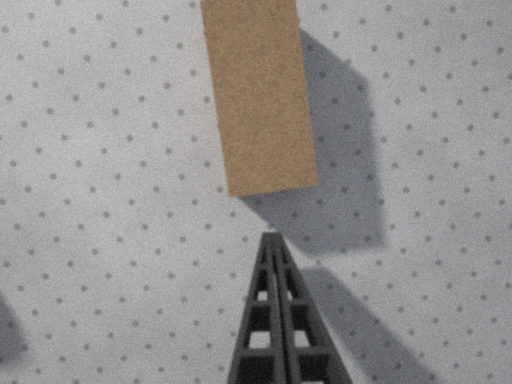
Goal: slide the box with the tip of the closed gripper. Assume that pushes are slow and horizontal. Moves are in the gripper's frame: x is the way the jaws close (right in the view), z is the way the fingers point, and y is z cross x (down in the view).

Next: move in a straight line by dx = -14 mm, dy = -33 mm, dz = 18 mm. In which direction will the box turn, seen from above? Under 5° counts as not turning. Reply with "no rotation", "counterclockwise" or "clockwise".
clockwise

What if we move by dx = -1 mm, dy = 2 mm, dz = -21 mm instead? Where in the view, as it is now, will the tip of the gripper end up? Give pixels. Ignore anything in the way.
(272, 279)
